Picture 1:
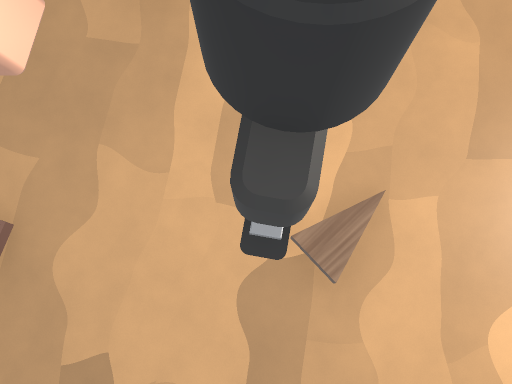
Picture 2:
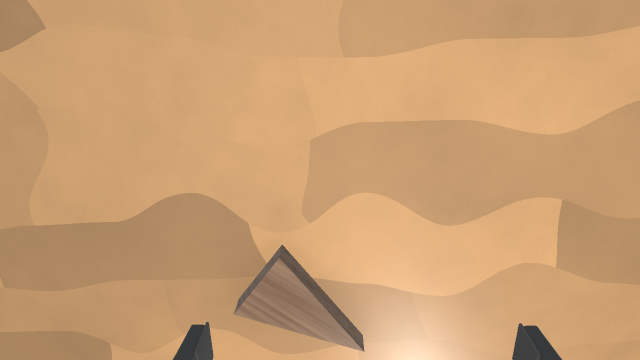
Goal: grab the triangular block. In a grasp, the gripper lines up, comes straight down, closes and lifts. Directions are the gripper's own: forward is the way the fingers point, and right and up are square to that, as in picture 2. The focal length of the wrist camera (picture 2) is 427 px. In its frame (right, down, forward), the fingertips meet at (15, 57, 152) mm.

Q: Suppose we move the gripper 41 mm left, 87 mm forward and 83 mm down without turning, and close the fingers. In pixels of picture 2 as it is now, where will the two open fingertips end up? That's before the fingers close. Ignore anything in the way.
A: (197, 343) and (370, 344)

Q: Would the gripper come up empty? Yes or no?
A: No

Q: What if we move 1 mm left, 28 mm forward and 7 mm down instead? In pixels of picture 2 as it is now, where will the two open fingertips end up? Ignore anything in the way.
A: (228, 305) and (485, 306)

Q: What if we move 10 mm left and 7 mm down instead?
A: (187, 354) and (485, 356)
